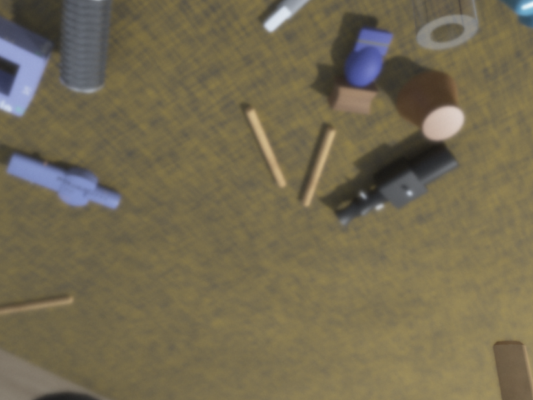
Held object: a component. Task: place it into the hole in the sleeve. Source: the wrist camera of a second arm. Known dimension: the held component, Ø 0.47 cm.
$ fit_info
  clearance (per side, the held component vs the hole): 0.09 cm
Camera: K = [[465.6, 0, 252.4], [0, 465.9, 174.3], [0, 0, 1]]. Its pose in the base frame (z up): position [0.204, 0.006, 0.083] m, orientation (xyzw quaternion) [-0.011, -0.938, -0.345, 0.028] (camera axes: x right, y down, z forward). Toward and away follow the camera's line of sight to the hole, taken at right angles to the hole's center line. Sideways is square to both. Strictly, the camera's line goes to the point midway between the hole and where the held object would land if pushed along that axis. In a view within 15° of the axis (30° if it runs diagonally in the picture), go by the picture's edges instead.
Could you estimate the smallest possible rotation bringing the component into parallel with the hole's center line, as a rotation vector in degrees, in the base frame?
[-7, -1, 1]
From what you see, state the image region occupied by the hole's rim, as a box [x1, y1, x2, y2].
[429, 23, 464, 42]
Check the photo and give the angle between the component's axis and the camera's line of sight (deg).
85
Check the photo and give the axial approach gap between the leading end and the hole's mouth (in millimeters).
58.0
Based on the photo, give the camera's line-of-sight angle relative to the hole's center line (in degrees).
58
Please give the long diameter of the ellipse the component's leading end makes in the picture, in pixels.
24
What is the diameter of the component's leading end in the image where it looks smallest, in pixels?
2
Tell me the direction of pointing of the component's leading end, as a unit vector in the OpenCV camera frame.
[0.03, -0.91, 0.42]
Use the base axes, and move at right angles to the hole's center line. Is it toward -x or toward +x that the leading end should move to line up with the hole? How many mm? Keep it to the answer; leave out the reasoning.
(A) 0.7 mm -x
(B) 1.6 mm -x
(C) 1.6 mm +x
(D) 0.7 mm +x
C
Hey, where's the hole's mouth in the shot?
(446, 33)
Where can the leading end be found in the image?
(508, 341)
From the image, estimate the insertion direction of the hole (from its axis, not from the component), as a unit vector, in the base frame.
[-0.06, -0.52, -0.85]
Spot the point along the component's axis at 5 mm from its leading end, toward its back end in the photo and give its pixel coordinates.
(514, 376)
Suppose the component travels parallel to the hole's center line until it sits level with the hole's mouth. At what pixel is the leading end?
(459, 27)
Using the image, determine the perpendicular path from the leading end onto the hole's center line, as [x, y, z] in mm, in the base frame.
[1.6, 1.6, -1.1]
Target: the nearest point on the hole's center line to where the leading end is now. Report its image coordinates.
(491, 341)
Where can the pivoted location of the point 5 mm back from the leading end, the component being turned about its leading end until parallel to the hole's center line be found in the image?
(513, 375)
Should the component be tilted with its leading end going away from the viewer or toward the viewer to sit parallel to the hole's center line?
Toward
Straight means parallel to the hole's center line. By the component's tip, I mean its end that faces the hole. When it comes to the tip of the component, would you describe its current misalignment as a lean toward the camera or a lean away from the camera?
Away
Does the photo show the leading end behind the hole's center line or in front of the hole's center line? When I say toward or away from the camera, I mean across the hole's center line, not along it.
In front
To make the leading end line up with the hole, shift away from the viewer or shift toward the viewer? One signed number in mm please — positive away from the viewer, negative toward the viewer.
0.9
